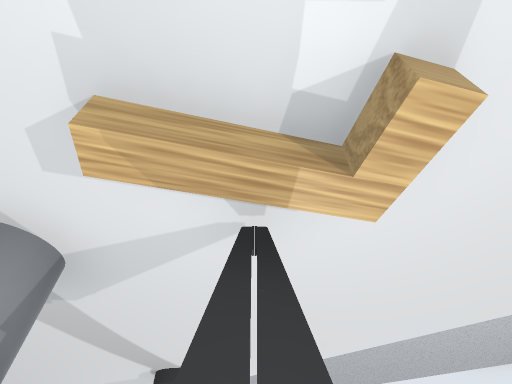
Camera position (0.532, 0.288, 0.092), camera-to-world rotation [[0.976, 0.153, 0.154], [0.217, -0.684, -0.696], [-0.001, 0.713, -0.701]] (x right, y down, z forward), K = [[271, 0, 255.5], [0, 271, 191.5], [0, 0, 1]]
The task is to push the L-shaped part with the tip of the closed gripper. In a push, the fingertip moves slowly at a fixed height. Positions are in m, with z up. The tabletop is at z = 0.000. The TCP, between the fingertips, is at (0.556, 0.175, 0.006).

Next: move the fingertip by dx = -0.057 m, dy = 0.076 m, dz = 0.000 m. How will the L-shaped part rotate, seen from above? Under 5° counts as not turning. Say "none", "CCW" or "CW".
CW

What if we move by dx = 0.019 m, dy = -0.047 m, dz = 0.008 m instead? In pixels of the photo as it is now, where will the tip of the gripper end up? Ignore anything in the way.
(268, 287)

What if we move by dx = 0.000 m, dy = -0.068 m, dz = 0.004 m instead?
(233, 291)

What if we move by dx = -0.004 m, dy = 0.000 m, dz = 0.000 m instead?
(247, 228)
